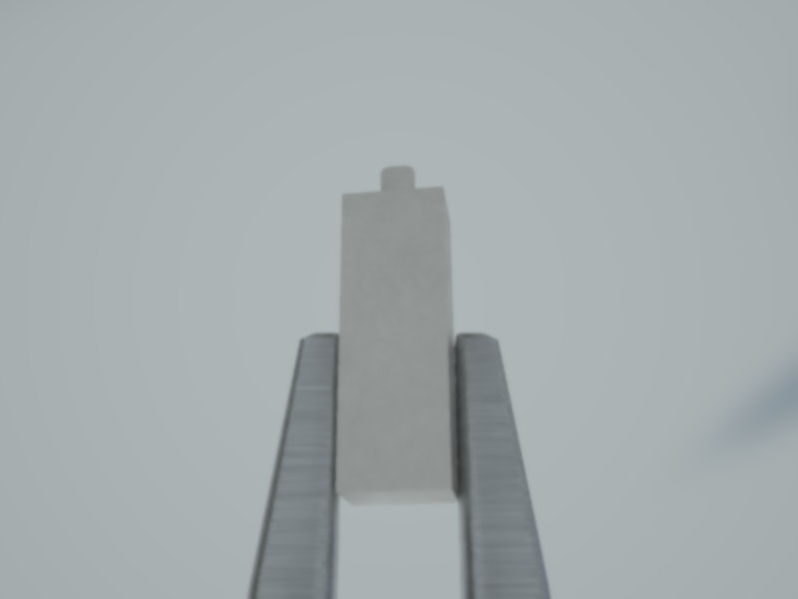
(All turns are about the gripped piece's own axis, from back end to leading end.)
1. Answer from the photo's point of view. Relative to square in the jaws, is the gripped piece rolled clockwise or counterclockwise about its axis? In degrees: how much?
8° counterclockwise
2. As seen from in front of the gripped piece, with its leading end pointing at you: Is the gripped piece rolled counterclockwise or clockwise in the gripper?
clockwise
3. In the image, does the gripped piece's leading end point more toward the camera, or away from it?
away
